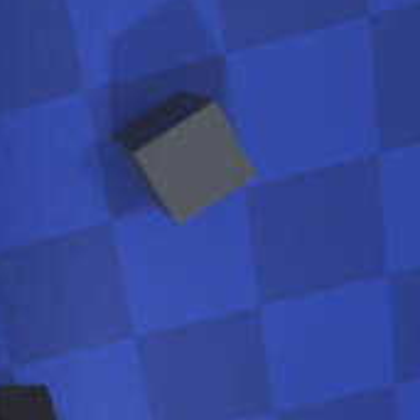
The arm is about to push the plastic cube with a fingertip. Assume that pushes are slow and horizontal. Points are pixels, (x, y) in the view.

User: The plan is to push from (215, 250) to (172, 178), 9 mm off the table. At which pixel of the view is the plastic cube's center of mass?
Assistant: (179, 154)

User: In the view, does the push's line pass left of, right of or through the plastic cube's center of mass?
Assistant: Left of it

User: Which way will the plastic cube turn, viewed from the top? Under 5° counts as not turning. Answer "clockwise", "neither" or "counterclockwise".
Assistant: clockwise
